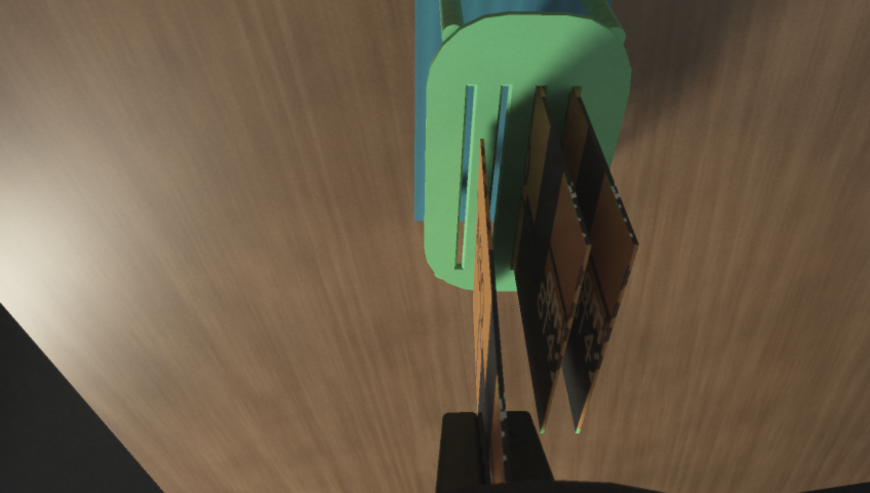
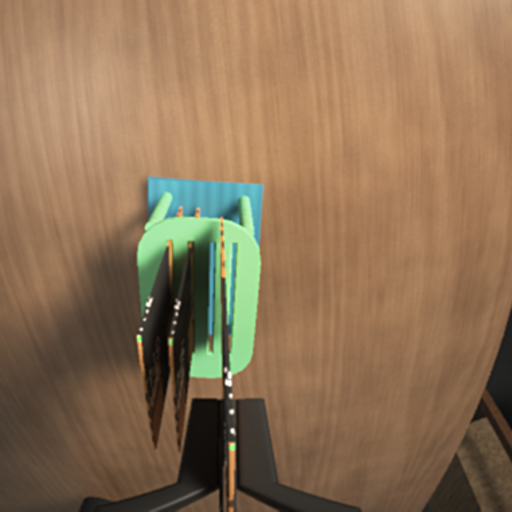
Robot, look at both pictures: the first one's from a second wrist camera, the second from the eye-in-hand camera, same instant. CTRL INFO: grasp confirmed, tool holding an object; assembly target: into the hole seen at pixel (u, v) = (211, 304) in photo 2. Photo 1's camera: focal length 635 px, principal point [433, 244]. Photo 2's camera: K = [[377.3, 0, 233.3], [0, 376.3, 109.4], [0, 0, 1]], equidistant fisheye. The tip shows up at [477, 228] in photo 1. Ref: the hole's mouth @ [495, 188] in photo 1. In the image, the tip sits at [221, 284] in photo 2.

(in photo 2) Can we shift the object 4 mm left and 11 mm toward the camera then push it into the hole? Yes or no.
No. That move goes the wrong way. Swing the object's rear end 2° left, pivoting on its tip. Move the object 4 mm left and 11 mm away from the camera. Then slide it straight in.

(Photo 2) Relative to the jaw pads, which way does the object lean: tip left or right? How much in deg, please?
left, 2°
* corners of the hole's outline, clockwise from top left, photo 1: [502, 90], [509, 90], [490, 266], [484, 266]
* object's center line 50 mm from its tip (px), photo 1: [486, 392]
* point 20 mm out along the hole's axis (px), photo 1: [503, 241]
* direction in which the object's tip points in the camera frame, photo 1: [0.02, -0.66, 0.75]
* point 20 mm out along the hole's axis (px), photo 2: [208, 337]
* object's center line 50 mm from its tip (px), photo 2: [225, 385]
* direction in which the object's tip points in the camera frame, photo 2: [-0.04, -0.12, 0.99]
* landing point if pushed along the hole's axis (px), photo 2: [221, 281]
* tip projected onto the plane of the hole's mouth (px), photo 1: [477, 223]

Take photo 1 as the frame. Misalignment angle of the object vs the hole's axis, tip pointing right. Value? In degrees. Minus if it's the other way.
2
